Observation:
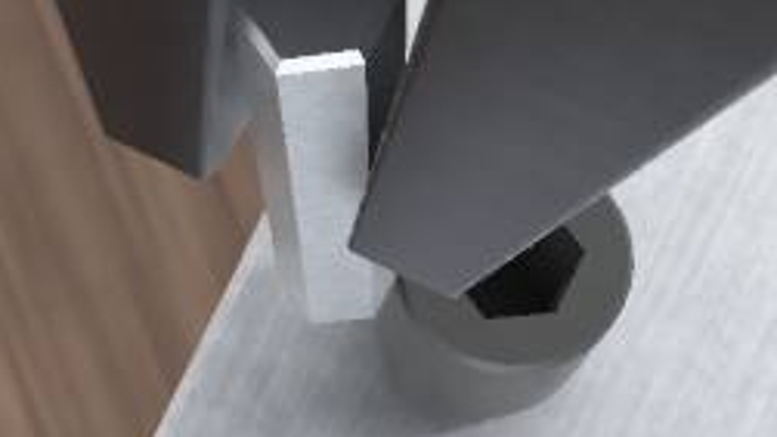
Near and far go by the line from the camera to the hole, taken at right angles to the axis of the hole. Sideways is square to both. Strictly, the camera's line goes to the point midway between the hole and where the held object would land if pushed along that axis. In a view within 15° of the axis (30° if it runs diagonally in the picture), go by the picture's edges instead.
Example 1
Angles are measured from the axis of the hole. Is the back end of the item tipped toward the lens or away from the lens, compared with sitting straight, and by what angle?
Toward the lens, 4°

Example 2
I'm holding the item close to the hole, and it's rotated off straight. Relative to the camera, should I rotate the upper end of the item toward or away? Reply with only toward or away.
away

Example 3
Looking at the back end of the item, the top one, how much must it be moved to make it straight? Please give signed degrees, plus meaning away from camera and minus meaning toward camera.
+4°

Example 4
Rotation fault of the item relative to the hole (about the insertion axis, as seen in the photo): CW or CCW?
CW

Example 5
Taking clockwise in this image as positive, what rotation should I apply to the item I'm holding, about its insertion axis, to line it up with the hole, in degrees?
-3°

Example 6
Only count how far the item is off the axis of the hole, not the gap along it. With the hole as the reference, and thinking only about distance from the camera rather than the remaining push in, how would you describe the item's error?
Closer to the camera than the target

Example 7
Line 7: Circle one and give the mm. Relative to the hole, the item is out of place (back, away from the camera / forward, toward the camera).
Forward, toward the camera, 4.5 mm

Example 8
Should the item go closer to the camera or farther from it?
Farther

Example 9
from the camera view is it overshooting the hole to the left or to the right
to the left

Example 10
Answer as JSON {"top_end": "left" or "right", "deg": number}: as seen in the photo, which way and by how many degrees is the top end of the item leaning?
{"top_end": "left", "deg": 7}

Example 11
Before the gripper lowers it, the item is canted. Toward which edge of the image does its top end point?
Left
